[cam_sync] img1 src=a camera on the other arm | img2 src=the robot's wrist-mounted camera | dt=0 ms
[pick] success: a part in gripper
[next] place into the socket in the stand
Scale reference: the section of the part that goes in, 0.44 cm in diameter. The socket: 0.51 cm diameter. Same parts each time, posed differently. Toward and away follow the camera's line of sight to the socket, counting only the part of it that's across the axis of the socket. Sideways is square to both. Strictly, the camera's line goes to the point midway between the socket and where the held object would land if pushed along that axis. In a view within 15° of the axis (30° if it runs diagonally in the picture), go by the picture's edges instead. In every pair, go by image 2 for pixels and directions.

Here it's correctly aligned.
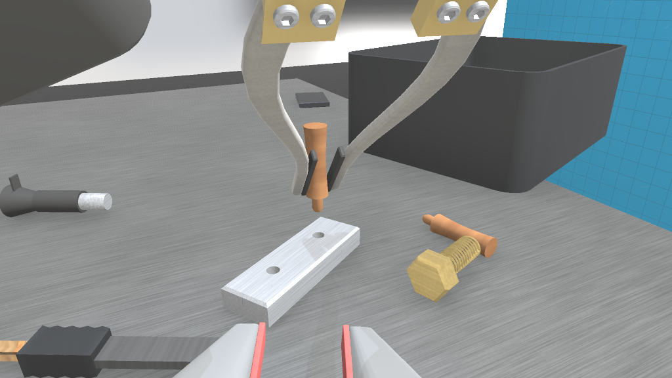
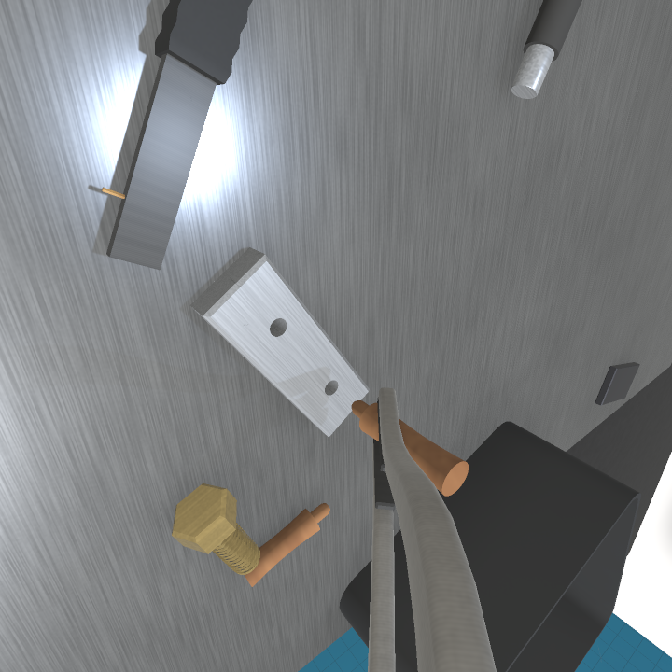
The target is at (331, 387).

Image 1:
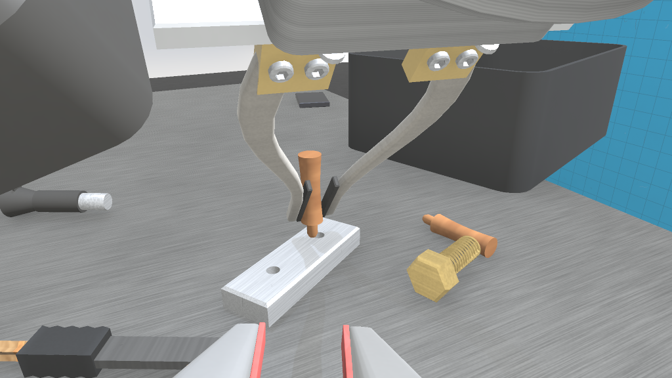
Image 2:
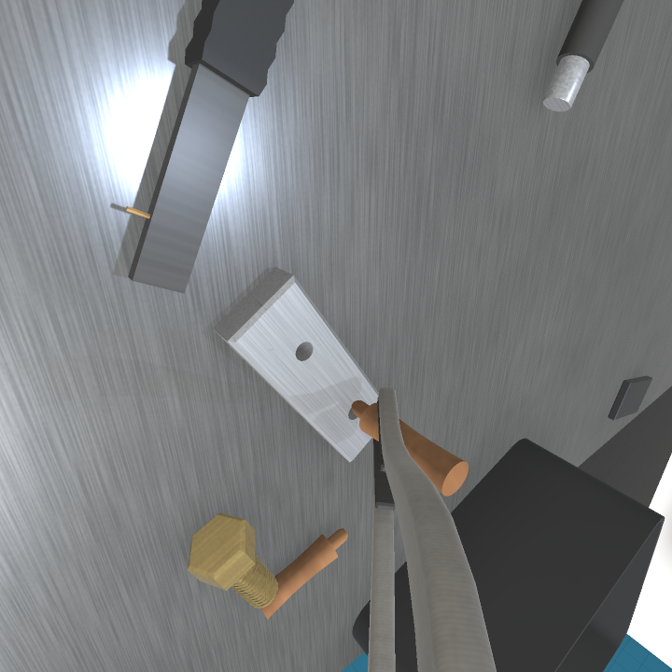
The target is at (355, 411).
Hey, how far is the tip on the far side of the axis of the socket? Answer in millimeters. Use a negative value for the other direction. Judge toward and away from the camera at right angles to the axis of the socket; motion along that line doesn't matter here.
-2.4
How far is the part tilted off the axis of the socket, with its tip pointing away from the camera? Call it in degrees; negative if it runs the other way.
0
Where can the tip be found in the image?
(355, 405)
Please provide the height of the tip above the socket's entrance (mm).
0.5 mm

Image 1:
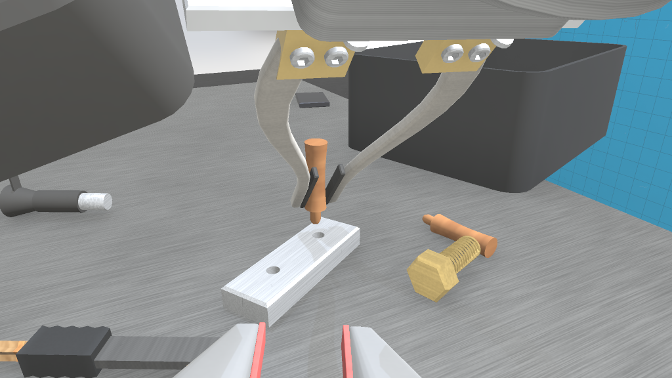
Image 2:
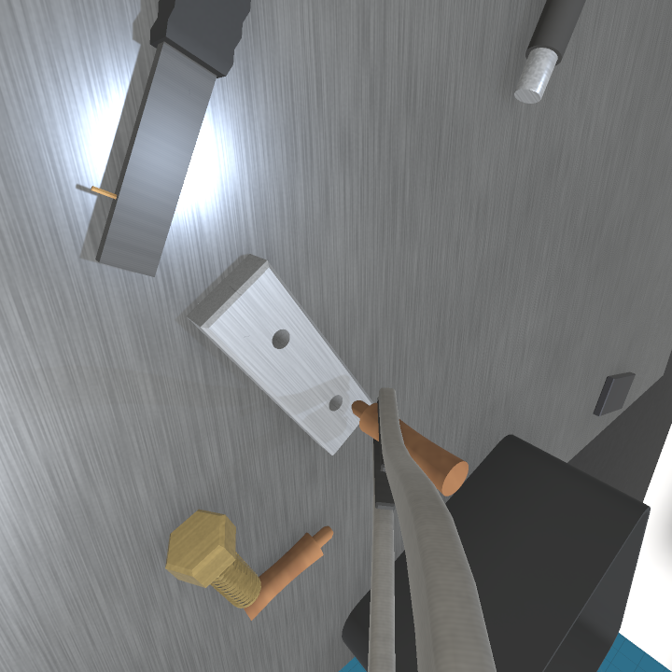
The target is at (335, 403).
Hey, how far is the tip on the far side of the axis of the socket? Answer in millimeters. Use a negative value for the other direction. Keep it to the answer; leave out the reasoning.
3.0
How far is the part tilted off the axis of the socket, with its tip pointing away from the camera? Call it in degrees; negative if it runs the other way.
0
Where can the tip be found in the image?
(355, 405)
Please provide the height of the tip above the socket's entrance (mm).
4.0 mm

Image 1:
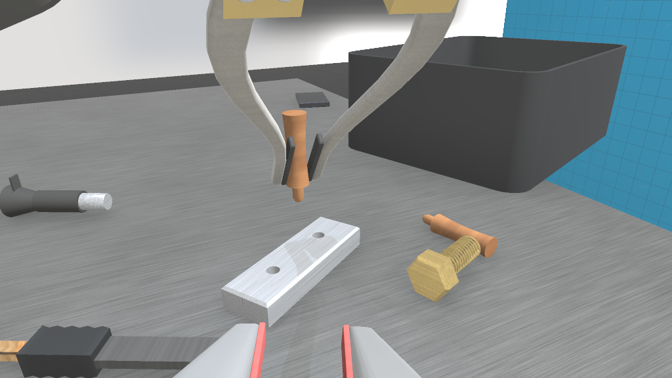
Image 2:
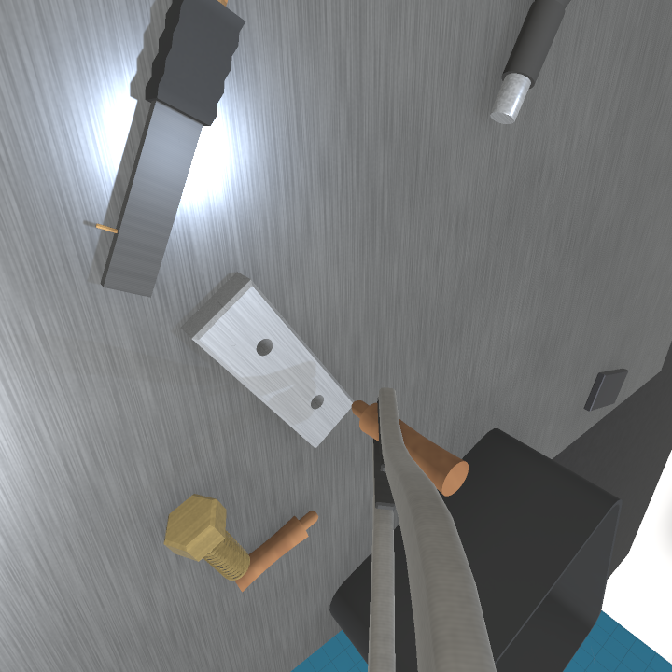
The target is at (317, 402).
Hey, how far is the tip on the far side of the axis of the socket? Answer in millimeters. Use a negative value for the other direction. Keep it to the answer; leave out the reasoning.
-4.5
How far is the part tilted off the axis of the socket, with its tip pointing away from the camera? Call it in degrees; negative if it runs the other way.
0
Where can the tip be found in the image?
(355, 405)
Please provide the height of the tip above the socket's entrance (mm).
16.7 mm

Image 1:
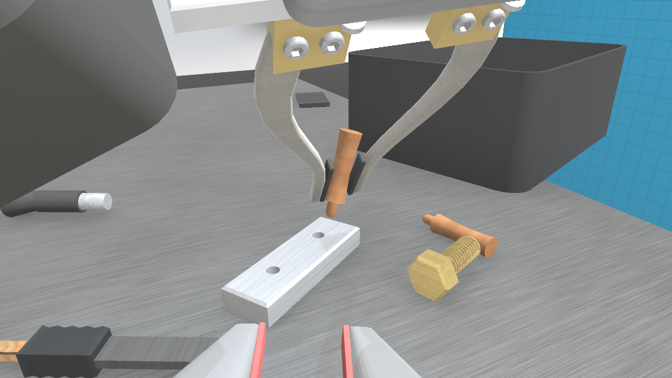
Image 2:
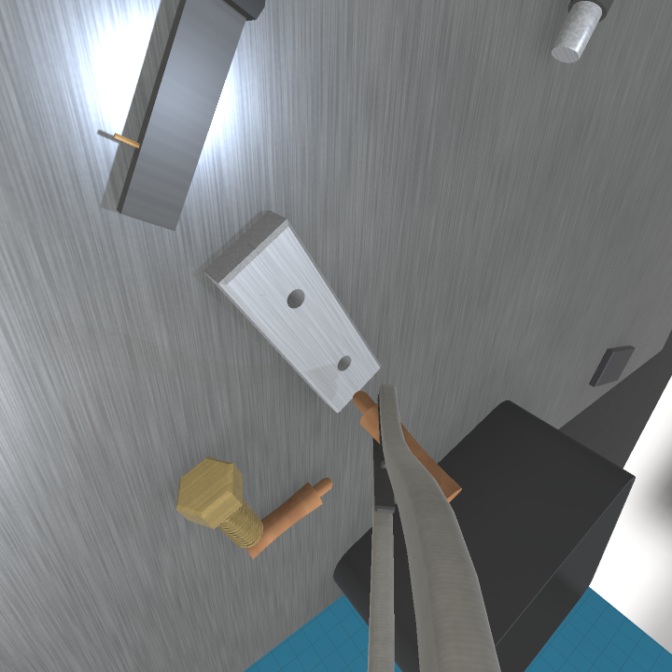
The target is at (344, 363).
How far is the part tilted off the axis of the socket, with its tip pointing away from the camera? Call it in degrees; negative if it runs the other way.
-13
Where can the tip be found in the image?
(357, 394)
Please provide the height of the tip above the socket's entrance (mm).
9.1 mm

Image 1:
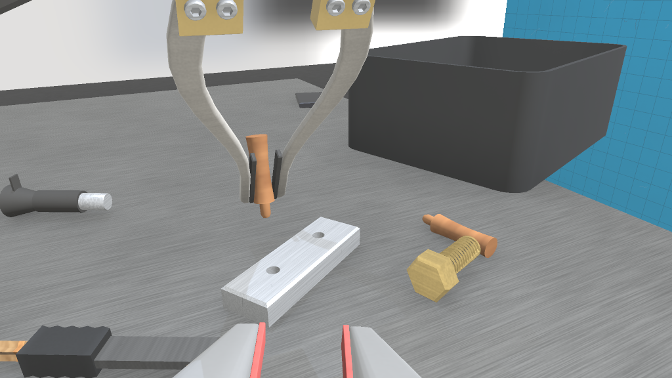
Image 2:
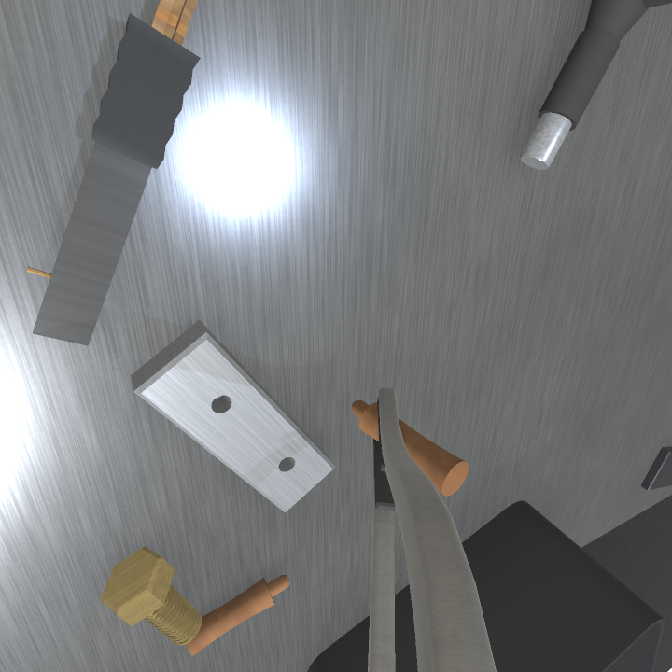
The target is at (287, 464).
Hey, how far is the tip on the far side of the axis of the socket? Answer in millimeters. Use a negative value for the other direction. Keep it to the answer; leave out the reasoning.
-4.2
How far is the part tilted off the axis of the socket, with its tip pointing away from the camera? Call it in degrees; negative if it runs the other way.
-5
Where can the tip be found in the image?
(355, 405)
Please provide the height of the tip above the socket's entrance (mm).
3.0 mm
